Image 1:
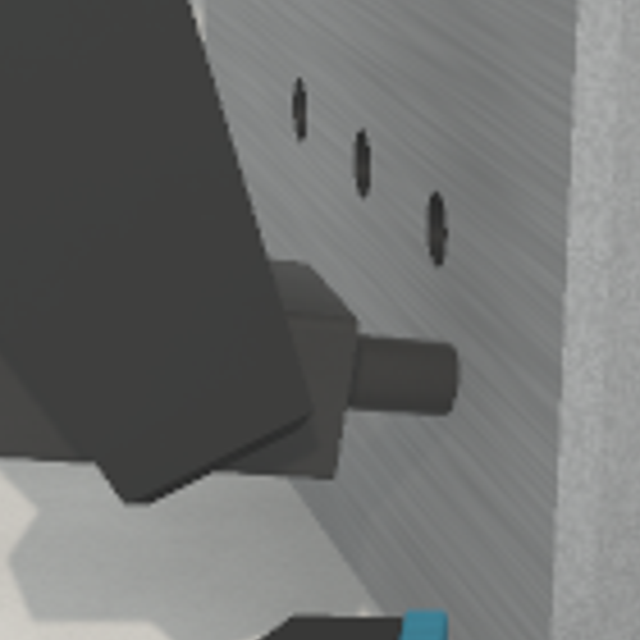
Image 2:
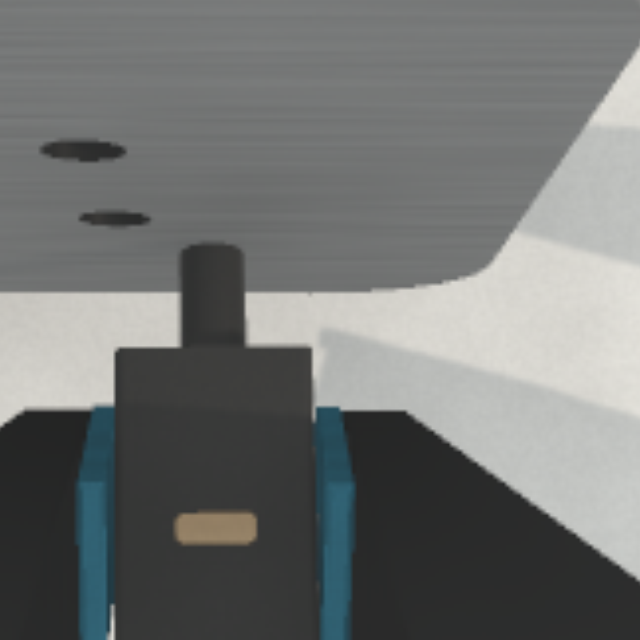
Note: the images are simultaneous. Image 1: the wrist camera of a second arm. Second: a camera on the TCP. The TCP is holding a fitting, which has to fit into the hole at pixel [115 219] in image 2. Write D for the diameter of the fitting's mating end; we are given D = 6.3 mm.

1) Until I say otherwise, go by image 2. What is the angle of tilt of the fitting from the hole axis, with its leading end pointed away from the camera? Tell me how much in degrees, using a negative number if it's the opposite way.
7
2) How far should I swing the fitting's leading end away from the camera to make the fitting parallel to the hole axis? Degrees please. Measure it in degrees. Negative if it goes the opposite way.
-7
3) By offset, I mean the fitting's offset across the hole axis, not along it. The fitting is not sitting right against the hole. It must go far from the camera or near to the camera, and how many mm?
Near to the camera, by 10 mm.
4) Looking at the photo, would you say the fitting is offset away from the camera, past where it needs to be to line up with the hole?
Yes
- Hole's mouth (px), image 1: [436, 229]
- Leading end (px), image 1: [447, 379]
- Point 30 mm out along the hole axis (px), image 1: [81, 237]
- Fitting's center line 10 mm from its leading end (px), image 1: [332, 370]
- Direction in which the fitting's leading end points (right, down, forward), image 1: [0.92, 0.04, 0.38]
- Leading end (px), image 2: [211, 252]
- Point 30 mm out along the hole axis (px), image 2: [110, 554]
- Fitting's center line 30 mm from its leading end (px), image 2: [216, 563]
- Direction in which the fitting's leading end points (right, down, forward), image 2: [-0.02, -0.98, 0.22]
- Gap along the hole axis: 1 mm
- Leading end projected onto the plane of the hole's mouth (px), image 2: [211, 242]
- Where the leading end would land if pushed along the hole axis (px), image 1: [458, 379]
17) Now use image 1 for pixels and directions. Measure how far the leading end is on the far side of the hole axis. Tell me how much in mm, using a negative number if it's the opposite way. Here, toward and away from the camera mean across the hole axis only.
-5
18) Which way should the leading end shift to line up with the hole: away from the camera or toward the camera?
Away
